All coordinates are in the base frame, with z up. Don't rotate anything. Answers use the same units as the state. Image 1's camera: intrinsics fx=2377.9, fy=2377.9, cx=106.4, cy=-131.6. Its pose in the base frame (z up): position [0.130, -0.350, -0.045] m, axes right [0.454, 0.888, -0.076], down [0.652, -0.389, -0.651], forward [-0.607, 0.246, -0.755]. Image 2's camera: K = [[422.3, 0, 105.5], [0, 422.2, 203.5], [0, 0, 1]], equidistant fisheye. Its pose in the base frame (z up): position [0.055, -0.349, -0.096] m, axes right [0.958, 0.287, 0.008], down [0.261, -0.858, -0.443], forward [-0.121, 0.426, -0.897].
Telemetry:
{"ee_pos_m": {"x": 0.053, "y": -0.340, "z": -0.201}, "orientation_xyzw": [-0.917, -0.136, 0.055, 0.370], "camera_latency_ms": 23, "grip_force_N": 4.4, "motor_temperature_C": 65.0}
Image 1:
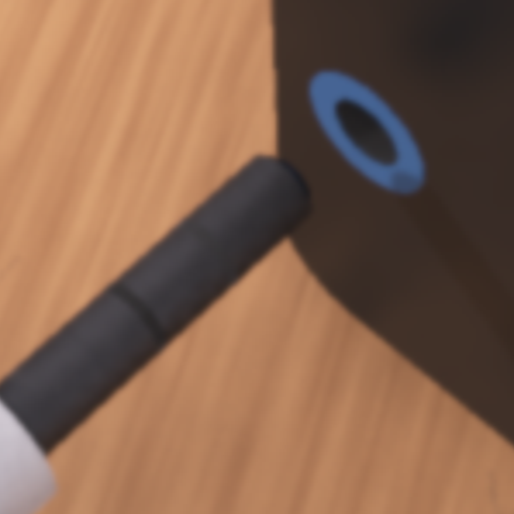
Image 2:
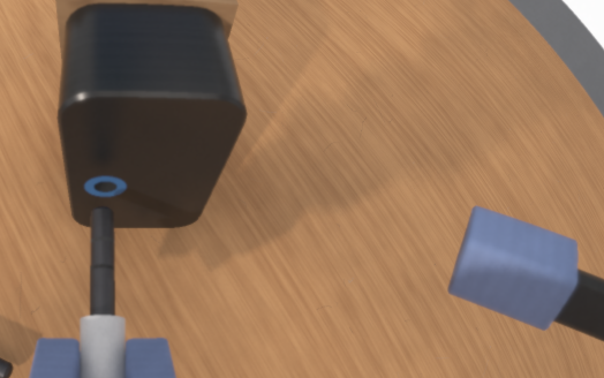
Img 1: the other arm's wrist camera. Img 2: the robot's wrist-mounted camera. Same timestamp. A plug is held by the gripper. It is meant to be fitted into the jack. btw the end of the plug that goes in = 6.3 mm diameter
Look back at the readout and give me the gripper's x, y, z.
{"x": 0.053, "y": -0.340, "z": -0.201}

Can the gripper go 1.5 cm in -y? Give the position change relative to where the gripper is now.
{"x": 0.000, "y": -0.015, "z": 0.000}

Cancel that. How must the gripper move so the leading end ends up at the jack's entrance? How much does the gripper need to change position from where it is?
{"x": -0.001, "y": 0.008, "z": -0.001}
